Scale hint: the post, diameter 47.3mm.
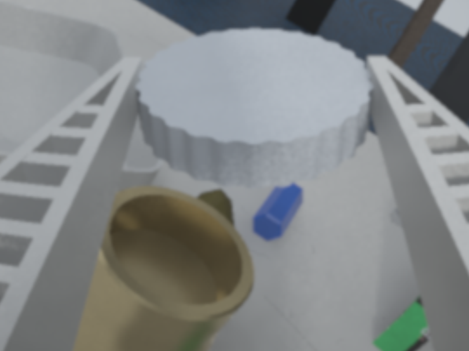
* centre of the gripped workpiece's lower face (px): (254, 116)
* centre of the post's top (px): (178, 246)
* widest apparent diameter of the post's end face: 167 px
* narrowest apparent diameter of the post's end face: 113 px
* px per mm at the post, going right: 3.7
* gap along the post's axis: 45 mm
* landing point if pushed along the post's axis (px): (180, 234)
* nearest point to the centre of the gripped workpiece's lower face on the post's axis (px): (254, 127)
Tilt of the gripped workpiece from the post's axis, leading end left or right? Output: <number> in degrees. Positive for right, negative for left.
+26
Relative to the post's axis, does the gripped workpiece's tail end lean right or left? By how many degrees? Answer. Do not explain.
left, 26°
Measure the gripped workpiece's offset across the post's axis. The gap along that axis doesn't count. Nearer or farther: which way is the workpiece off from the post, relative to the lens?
Farther
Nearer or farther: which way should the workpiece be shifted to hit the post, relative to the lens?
Nearer
